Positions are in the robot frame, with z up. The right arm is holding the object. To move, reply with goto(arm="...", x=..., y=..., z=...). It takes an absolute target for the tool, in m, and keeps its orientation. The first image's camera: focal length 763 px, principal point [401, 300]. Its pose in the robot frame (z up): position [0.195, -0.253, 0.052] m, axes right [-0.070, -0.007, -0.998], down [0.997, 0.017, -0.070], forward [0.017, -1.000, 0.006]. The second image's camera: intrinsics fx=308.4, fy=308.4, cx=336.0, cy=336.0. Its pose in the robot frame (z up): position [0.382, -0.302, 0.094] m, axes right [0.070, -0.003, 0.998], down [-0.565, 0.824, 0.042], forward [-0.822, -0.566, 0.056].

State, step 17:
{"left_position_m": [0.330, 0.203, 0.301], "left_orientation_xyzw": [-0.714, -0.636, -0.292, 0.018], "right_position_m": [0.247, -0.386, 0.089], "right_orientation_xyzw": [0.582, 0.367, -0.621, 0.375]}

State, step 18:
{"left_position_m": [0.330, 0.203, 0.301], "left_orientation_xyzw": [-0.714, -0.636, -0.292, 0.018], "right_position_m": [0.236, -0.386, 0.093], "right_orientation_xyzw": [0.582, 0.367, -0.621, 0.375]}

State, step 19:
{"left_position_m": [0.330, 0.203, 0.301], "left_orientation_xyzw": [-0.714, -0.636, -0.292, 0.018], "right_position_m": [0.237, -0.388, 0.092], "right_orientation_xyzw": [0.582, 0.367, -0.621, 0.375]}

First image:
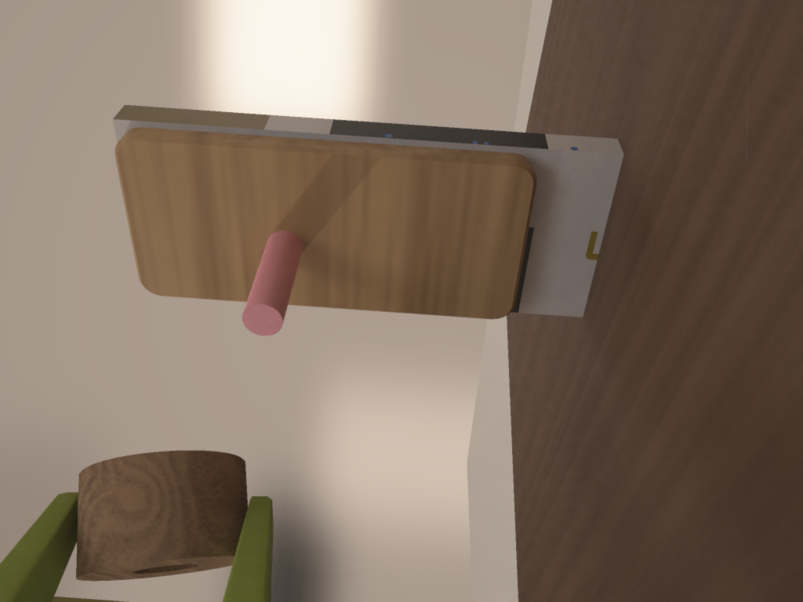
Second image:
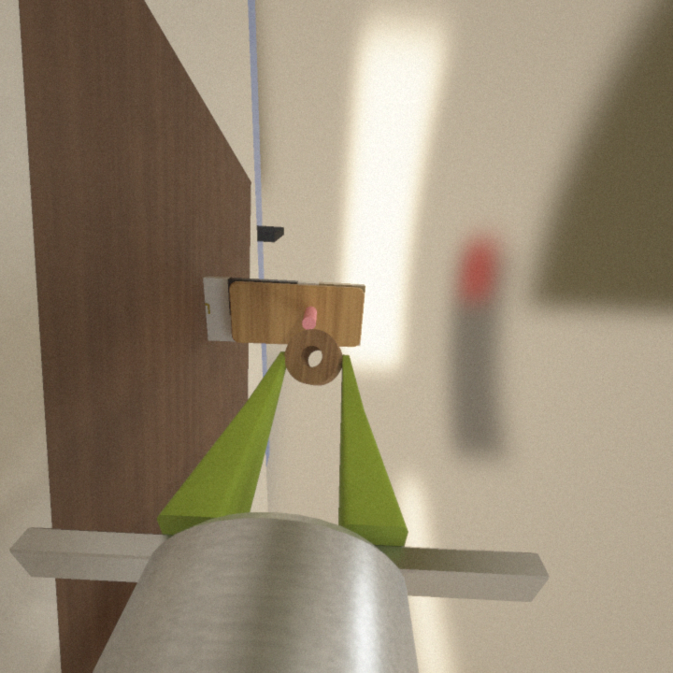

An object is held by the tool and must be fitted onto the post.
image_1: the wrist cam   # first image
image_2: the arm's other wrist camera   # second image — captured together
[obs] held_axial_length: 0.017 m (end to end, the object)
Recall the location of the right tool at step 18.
[0.236, -0.386, 0.093]
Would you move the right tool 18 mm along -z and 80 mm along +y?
goto(arm="right", x=0.237, y=-0.308, z=0.074)
